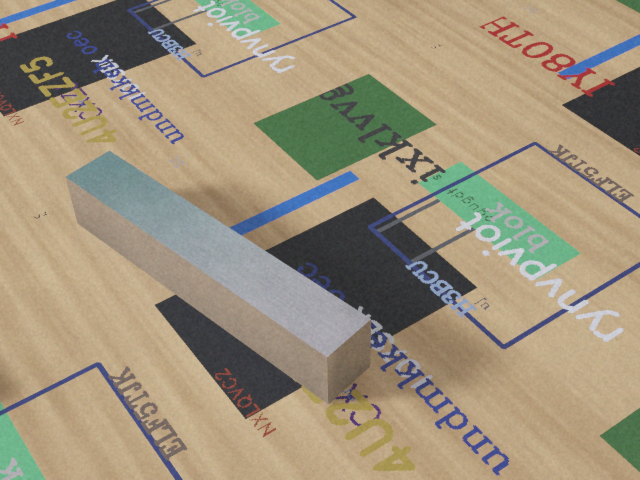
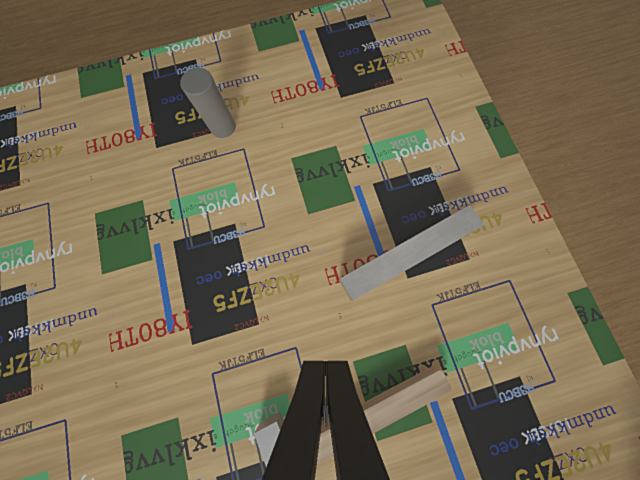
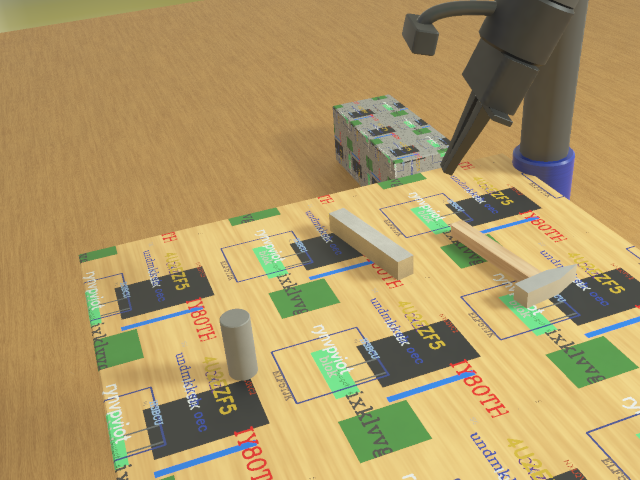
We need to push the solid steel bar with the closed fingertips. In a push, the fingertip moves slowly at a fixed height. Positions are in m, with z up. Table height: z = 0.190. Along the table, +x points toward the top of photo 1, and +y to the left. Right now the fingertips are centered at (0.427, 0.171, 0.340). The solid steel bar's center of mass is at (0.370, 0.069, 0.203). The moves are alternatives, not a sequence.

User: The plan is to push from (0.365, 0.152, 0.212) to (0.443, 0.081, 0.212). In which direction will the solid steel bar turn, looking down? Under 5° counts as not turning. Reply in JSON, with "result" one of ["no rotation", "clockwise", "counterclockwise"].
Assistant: {"result": "clockwise"}

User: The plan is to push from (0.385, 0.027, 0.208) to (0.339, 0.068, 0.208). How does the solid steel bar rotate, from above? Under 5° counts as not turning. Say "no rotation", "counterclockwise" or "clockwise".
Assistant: clockwise

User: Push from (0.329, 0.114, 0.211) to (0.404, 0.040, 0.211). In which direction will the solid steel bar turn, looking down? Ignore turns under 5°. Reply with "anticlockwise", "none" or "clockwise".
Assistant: clockwise

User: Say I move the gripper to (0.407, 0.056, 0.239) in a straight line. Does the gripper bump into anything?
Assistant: No.

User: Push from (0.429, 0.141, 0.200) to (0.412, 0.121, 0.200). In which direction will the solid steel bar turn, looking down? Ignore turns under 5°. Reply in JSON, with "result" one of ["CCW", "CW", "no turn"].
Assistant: {"result": "no turn"}

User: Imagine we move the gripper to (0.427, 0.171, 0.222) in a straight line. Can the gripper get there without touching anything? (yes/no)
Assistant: yes

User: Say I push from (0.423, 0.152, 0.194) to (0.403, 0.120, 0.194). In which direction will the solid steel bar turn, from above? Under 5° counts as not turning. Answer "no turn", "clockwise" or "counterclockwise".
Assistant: no turn
